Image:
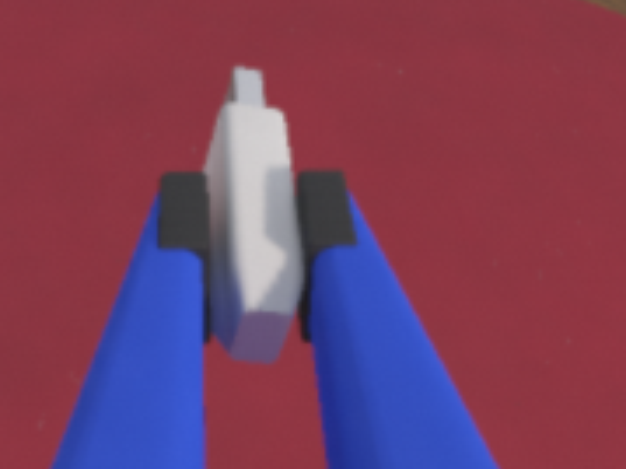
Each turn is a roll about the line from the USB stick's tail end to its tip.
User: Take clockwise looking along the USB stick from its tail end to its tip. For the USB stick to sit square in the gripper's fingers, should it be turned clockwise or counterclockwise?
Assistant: counterclockwise

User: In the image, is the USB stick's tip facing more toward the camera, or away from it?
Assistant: away
